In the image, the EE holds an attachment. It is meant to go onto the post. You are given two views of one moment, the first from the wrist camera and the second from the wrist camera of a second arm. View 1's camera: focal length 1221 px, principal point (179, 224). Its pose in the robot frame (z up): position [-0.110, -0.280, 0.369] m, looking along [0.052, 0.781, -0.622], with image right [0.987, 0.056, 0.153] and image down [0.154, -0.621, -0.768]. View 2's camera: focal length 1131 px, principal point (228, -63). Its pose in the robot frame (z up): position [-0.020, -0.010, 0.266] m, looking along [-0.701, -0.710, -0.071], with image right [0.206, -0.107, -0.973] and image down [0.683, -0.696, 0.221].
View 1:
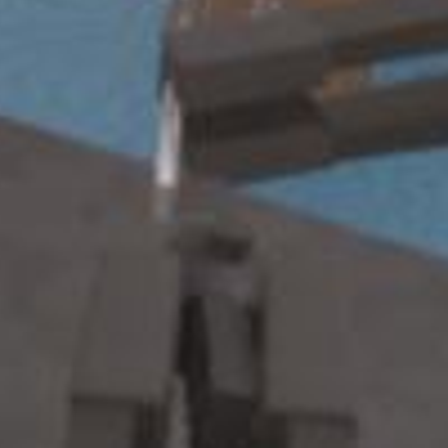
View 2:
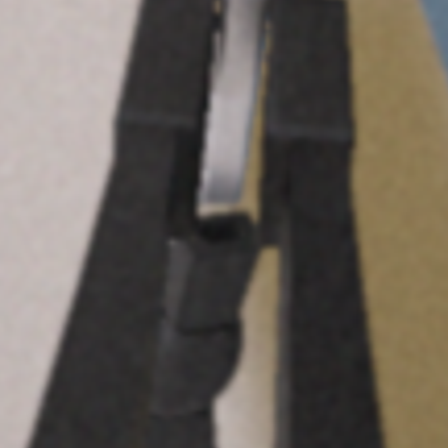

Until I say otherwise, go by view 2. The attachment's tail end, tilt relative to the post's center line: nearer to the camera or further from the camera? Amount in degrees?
Nearer, 4.7°
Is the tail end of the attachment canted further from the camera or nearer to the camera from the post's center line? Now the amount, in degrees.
Nearer, 4.7°
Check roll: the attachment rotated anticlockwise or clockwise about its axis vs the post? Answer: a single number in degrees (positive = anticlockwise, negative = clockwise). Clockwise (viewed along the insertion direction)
-9.4
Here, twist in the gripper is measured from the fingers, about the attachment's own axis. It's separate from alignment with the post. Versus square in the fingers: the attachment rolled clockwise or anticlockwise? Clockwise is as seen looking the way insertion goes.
Clockwise
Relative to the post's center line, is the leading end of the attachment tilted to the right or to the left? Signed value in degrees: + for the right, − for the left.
5.7
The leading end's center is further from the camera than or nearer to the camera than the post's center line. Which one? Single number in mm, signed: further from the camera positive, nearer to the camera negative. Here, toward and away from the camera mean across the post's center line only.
-4.3
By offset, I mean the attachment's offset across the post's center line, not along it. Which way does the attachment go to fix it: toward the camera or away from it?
Away from the camera, 4.3 mm.
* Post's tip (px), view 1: (164, 202)
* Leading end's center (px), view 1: (195, 209)
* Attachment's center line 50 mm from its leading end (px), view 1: (220, 384)
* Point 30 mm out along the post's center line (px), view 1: (155, 316)
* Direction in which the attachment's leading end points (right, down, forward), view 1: [-0.04, -0.36, 0.93]
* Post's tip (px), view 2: (220, 197)
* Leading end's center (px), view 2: (221, 232)
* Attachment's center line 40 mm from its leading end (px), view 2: (175, 384)
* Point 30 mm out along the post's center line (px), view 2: (205, 307)
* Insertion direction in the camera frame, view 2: [0.08, -0.73, -0.68]
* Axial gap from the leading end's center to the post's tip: 1.8 mm
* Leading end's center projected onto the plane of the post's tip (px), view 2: (222, 224)
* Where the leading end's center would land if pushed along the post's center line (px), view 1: (195, 204)
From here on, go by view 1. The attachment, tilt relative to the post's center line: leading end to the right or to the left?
Left
